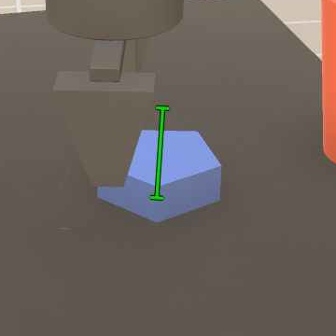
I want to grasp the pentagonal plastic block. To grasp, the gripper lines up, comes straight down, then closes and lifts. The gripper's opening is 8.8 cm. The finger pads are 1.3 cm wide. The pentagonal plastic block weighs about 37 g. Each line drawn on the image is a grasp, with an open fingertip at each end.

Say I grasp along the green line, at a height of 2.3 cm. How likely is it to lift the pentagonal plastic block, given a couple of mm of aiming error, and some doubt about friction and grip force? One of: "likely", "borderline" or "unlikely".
unlikely
